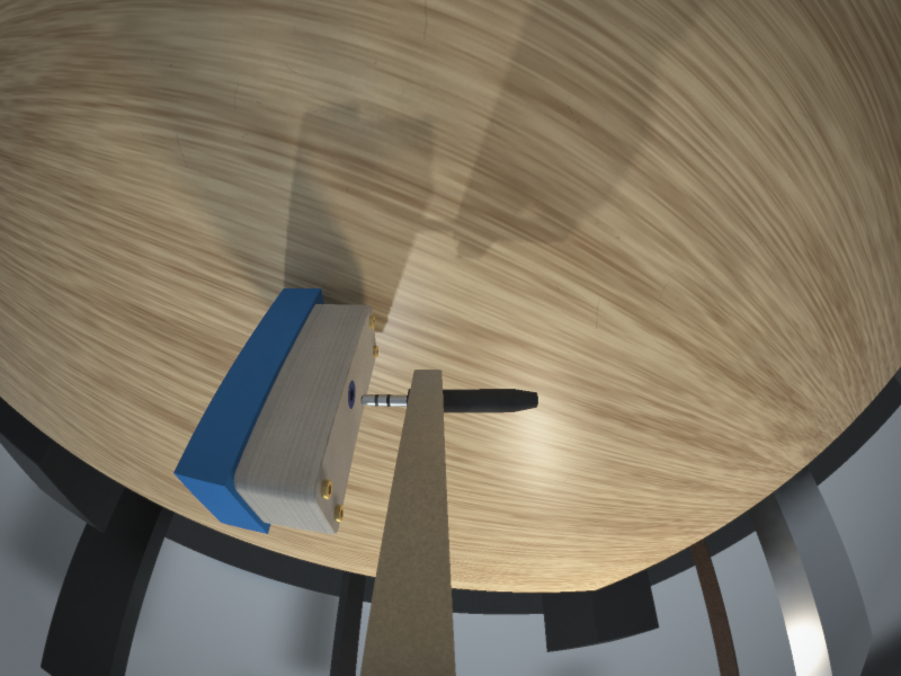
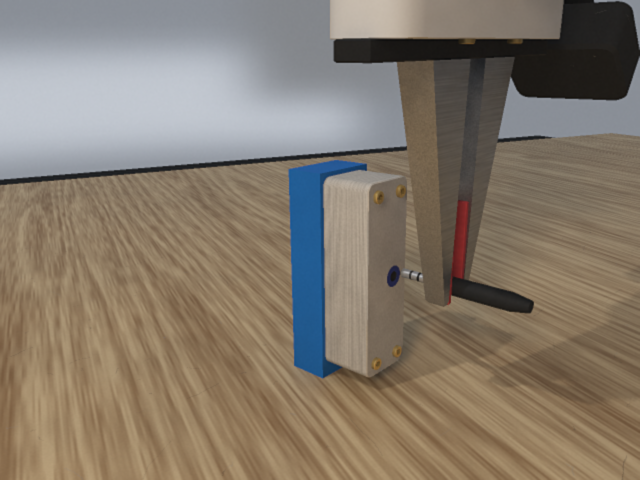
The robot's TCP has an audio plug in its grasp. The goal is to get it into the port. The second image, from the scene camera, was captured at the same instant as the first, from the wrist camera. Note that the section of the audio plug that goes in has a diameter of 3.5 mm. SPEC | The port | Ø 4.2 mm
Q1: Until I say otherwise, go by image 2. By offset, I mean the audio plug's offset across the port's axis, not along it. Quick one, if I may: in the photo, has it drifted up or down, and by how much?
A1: Up, 2 mm
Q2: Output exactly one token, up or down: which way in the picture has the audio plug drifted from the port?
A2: up
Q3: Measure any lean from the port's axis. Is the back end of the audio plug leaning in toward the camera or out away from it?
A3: away
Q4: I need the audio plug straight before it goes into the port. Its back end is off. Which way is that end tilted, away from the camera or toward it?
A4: Away from the camera.
